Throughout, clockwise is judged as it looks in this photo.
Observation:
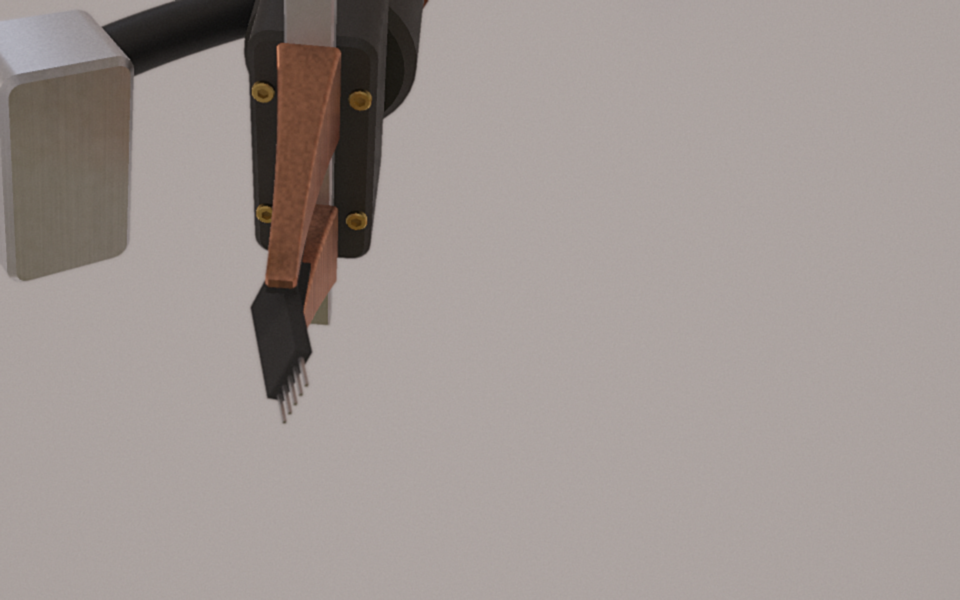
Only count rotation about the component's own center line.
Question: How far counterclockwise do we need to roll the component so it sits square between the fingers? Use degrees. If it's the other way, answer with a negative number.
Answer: 24

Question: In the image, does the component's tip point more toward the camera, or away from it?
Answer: toward

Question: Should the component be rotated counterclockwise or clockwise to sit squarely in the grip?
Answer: counterclockwise
